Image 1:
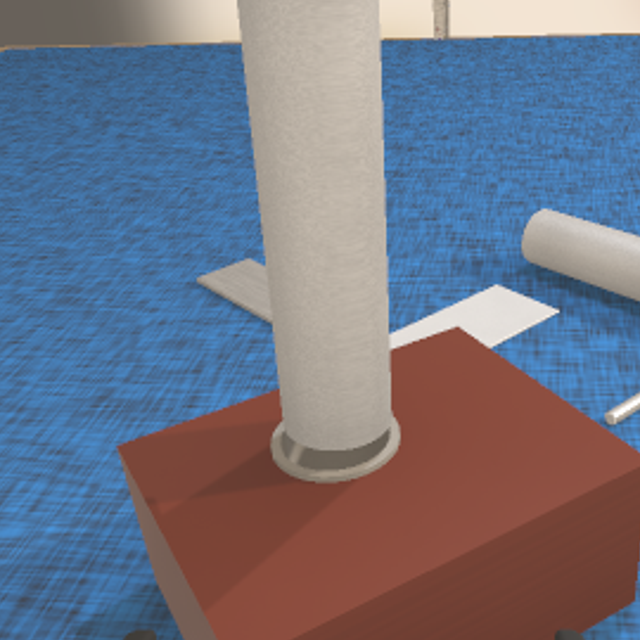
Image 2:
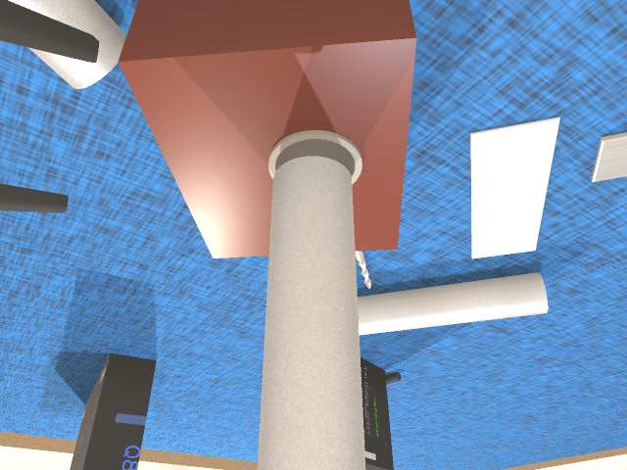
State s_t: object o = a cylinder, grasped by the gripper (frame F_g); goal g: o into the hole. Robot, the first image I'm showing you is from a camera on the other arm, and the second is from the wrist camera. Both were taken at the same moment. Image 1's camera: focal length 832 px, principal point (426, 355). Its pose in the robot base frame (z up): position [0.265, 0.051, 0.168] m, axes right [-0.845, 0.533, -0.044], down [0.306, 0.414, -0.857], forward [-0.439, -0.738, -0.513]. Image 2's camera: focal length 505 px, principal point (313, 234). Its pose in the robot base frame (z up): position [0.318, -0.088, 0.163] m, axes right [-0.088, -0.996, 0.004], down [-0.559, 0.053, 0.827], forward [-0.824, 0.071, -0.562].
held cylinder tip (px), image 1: (337, 418)
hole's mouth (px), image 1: (335, 435)
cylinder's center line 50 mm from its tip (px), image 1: (321, 181)
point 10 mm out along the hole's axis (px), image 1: (330, 395)
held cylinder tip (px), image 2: (312, 181)
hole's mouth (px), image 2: (315, 167)
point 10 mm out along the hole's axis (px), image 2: (315, 195)
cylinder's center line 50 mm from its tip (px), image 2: (311, 354)
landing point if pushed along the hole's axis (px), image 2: (312, 169)
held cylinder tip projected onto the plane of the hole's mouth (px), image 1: (340, 436)
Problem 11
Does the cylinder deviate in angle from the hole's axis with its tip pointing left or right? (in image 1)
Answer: left
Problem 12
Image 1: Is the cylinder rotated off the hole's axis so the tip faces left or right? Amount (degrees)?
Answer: left, 2°
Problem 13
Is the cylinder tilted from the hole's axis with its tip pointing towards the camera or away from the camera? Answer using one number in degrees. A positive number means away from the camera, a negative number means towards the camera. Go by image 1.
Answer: 0
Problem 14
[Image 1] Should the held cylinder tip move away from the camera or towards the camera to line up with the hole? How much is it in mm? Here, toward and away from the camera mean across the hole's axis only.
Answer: away, 1 mm
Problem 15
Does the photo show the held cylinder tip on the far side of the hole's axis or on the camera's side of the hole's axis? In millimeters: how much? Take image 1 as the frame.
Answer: camera's side, 1 mm
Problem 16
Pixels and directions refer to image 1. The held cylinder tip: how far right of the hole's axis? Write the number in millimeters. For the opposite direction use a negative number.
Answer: 1
